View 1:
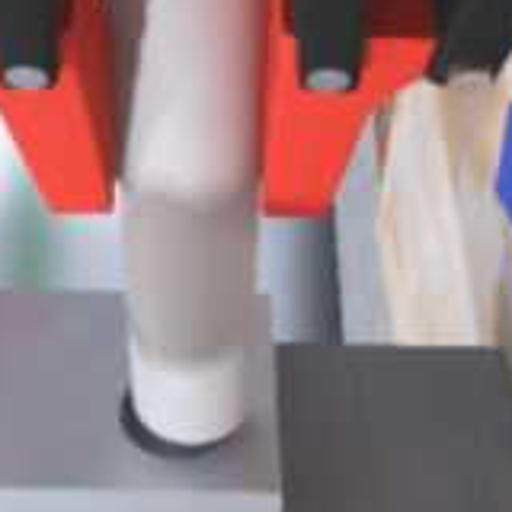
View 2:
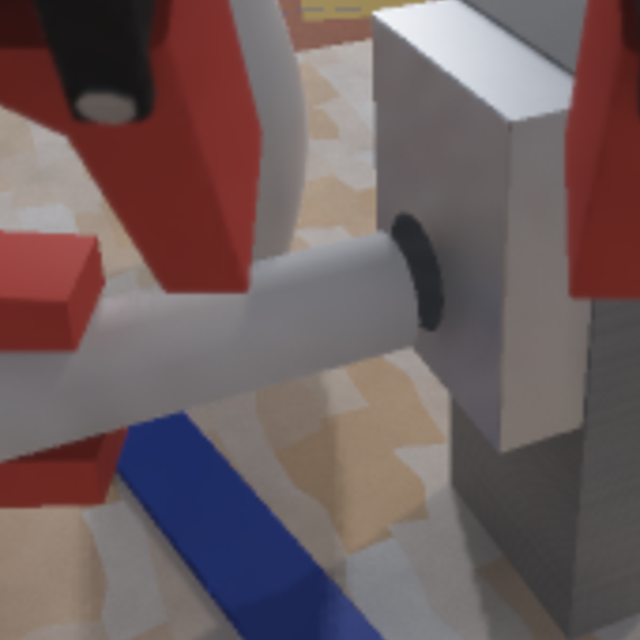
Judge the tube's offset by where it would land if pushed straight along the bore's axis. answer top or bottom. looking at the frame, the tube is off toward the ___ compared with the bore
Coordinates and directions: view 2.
bottom

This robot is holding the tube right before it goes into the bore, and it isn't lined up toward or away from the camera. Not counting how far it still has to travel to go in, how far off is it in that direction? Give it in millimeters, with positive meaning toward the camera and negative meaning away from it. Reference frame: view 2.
-1.6 mm
